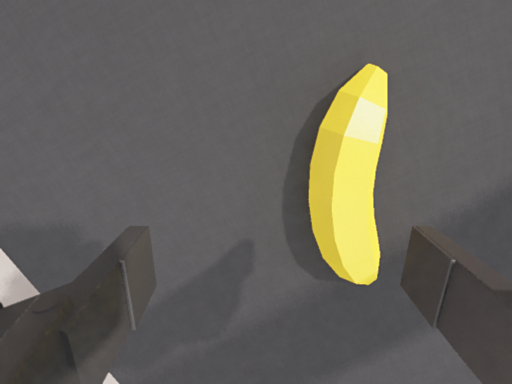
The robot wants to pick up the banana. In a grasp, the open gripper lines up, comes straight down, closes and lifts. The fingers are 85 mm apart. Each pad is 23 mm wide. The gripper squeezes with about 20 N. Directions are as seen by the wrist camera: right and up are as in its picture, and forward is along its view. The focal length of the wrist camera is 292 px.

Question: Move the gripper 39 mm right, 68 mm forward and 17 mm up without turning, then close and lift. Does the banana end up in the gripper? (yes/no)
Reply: yes

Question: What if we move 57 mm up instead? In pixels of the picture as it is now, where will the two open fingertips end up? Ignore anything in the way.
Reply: [153, 86] and [405, 88]

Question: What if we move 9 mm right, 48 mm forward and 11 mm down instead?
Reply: [204, 258] and [373, 258]

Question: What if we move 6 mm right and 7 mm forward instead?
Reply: [177, 252] and [413, 252]

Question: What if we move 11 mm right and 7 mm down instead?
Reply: [186, 277] and [437, 276]

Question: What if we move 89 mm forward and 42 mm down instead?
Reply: [202, 291] and [334, 290]

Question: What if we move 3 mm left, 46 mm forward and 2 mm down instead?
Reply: [180, 239] and [352, 239]

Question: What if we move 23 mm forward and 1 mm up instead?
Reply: [173, 242] and [376, 242]

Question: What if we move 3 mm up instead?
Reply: [153, 246] and [405, 246]
